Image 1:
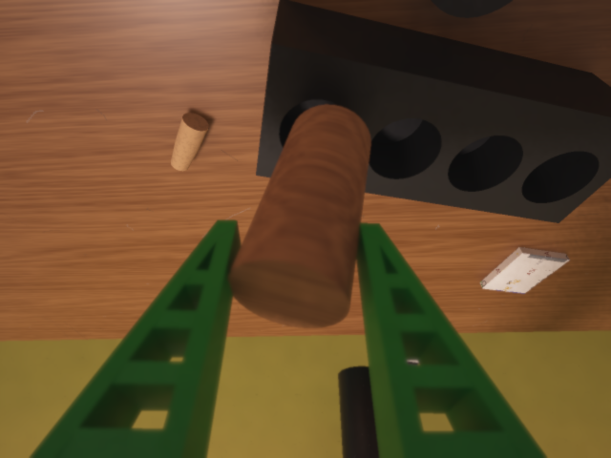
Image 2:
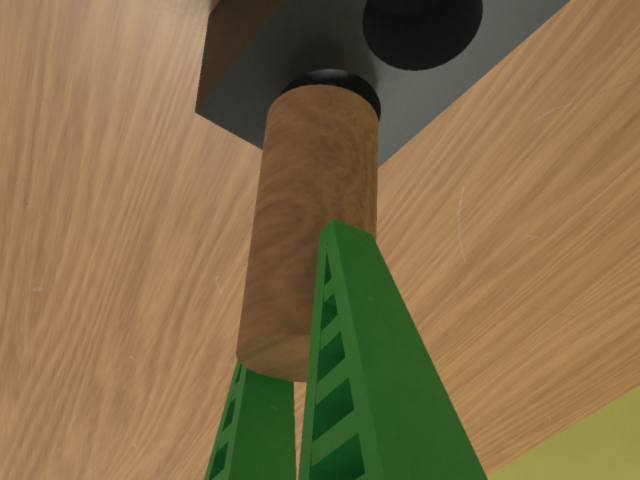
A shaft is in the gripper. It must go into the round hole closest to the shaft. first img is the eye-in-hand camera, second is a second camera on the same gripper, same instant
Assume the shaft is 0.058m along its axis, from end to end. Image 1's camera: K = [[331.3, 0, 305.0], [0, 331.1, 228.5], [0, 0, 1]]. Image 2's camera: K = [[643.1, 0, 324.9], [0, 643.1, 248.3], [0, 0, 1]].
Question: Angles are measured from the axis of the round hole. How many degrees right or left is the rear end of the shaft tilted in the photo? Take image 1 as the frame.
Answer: 11° left.
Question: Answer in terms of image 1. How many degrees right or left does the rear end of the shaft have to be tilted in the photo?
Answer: 11° right.
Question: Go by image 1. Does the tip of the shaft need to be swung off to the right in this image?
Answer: No.
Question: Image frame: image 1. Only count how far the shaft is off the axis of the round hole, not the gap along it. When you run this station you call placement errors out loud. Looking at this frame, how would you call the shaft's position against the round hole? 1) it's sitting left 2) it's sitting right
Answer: 2
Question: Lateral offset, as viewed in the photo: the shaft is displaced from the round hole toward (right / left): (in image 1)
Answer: Right
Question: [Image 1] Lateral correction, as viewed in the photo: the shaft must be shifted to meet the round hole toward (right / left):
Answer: Left
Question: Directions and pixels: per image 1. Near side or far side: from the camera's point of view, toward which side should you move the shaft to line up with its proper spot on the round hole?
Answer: Far side
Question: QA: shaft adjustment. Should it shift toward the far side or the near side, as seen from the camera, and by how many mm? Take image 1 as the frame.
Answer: Far side, 3.7 mm
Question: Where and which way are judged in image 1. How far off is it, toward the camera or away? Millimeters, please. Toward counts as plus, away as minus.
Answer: +3.7 mm
